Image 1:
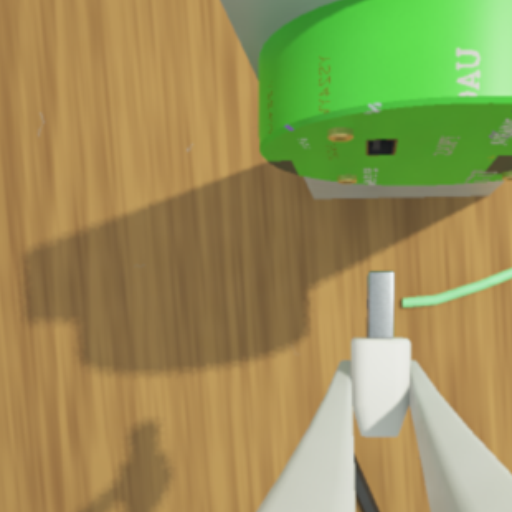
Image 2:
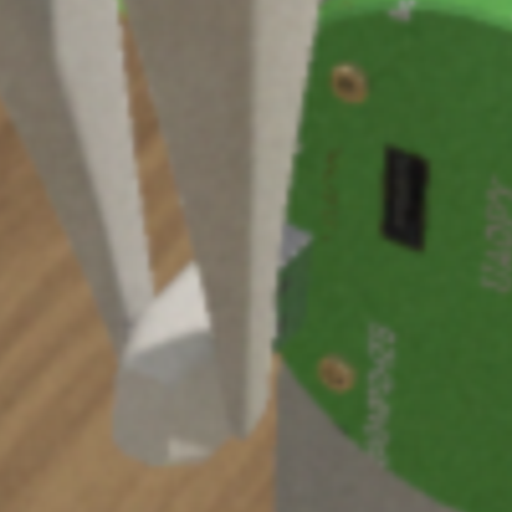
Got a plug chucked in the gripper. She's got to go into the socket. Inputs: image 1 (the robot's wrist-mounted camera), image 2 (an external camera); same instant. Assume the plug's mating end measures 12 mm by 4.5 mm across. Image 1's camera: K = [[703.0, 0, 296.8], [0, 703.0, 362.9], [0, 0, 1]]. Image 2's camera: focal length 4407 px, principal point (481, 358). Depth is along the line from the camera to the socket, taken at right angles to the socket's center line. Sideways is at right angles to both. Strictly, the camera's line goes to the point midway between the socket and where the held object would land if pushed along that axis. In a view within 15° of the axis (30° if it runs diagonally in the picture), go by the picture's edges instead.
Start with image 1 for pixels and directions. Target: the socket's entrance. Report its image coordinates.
(381, 147)
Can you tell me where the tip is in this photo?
(379, 273)
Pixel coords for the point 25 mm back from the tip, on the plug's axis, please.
(378, 408)
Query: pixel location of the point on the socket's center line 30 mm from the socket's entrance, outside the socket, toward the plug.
(380, 306)
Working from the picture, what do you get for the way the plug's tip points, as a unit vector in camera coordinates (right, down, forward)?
[0.00, -1.00, -0.05]
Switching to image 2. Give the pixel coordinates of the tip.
(292, 271)
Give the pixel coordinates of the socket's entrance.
(404, 198)
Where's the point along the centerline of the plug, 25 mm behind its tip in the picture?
(165, 394)
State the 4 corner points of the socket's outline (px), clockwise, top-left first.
(388, 146), (426, 161), (421, 250), (383, 235)
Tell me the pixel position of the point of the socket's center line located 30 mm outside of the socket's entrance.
(262, 342)
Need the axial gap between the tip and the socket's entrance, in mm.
24 mm
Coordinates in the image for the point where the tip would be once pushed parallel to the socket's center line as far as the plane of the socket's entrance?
(405, 158)
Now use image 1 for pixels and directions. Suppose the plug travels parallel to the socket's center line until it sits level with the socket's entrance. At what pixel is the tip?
(380, 140)
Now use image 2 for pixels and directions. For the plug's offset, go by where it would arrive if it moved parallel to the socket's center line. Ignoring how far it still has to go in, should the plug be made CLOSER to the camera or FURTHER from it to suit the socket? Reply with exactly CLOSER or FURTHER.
FURTHER
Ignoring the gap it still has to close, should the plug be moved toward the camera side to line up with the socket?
No
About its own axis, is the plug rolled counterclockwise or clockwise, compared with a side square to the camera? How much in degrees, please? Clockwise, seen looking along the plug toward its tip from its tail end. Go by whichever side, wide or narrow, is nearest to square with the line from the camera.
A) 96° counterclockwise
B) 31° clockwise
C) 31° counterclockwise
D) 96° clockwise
C
